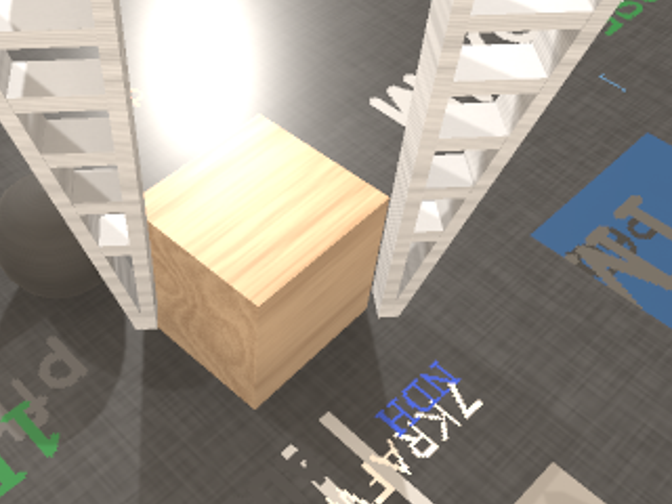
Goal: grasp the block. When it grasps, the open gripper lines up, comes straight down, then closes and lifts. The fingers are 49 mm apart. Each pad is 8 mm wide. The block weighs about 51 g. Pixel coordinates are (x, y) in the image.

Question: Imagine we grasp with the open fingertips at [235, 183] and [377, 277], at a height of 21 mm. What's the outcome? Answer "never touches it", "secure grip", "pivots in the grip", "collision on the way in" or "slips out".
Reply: secure grip
